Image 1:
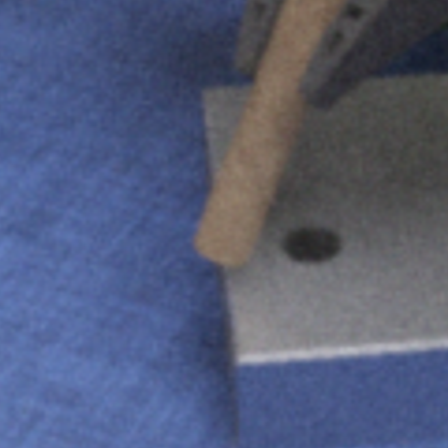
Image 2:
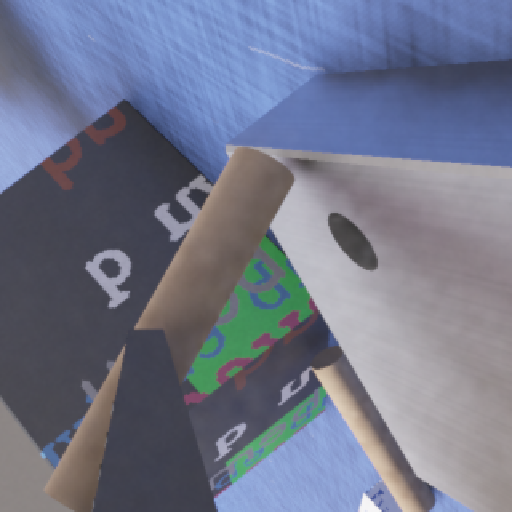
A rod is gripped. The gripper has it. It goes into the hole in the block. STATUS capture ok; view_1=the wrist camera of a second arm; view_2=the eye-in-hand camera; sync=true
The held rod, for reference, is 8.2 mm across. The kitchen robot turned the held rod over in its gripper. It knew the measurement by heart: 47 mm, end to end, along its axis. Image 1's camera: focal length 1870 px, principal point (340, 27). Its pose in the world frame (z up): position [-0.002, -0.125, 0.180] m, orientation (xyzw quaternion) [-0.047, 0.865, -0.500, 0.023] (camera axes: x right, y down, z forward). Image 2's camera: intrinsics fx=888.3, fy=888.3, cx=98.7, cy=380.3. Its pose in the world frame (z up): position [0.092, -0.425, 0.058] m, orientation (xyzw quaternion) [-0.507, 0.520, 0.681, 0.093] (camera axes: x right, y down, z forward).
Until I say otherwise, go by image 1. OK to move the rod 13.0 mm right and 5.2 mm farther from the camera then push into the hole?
No. Tilt the rod's back end 21° left and 10° closer to the camera, pivoting on its leading end. Then make that move, and slide it straight in.
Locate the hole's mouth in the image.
(311, 245)
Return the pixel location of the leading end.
(220, 250)
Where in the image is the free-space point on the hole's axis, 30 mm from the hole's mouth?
(311, 67)
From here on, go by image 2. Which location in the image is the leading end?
(264, 165)
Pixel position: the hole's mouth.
(352, 242)
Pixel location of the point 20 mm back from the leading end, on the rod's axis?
(184, 309)
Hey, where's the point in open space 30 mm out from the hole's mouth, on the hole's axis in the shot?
(161, 392)
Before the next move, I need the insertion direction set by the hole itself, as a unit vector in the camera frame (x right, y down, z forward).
[0.79, -0.61, 0.05]
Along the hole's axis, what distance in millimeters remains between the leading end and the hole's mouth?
3.3 mm
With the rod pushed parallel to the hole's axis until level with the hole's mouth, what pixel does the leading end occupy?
(285, 149)
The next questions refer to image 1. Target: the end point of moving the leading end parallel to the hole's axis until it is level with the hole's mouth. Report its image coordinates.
(221, 268)
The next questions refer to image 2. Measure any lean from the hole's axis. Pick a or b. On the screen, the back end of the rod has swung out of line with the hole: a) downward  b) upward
a
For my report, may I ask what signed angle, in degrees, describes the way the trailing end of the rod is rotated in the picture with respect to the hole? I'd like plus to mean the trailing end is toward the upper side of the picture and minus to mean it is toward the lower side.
-23°
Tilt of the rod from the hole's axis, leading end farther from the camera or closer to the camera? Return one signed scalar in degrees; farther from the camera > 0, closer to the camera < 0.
-1
